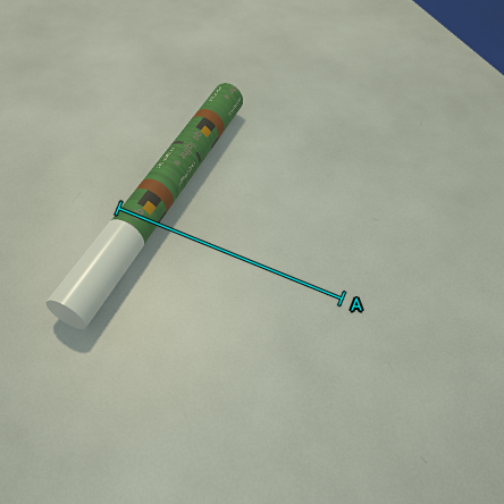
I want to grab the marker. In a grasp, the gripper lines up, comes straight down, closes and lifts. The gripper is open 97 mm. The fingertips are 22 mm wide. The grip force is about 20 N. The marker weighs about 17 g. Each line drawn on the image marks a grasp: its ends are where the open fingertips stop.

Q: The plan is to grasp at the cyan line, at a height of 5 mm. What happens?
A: It's held firmly, and lifts cleanly.
